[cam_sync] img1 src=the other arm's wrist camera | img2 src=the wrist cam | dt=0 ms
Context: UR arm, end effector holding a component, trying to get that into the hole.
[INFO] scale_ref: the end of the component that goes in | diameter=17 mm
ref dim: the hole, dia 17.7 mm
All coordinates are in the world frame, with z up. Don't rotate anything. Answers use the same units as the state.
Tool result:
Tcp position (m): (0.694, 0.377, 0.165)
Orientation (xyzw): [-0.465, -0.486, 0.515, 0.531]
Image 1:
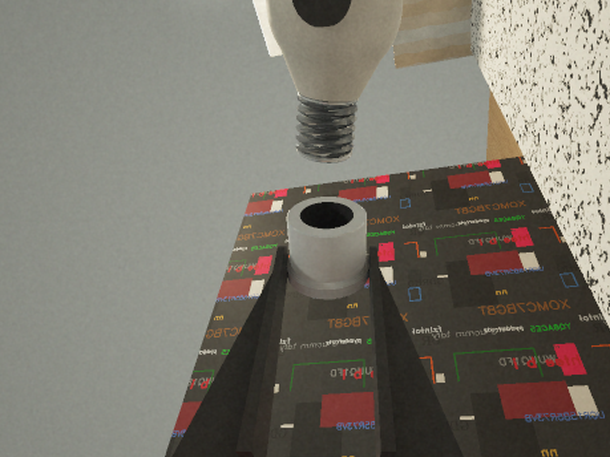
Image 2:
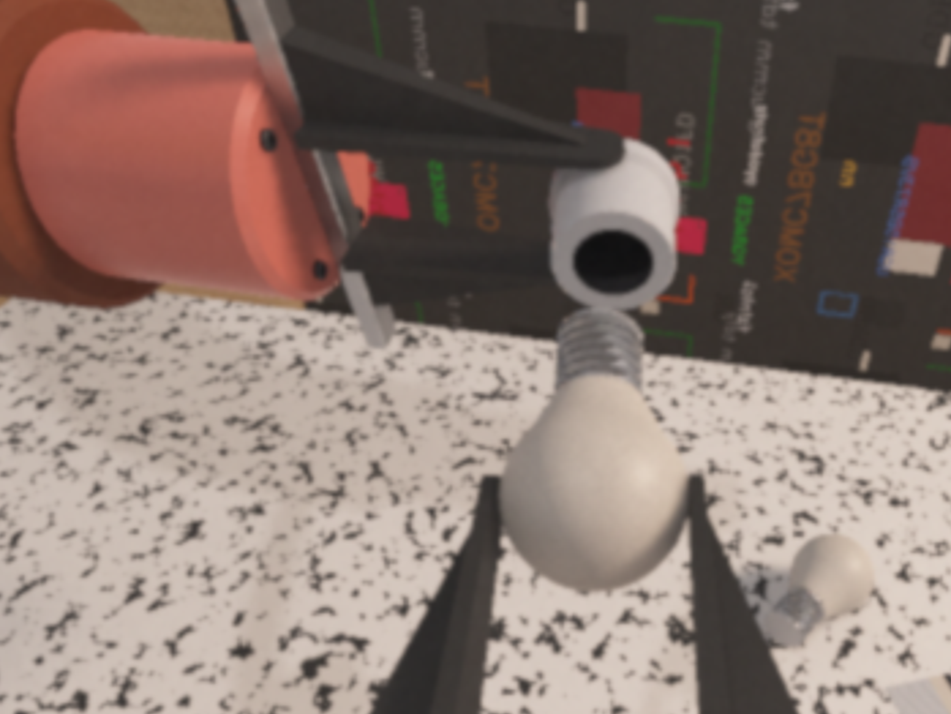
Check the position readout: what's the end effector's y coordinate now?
0.377 m

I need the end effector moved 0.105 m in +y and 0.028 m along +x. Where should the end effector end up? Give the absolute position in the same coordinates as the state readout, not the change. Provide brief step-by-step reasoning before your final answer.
Now at (0.694, 0.377, 0.165)
Move by (0.028, 0.105, 0.000)
x: 0.694 + 0.028 = 0.722
y: 0.377 + 0.105 = 0.482
z: 0.165 + 0.000 = 0.165
Answer: (0.722, 0.482, 0.165)
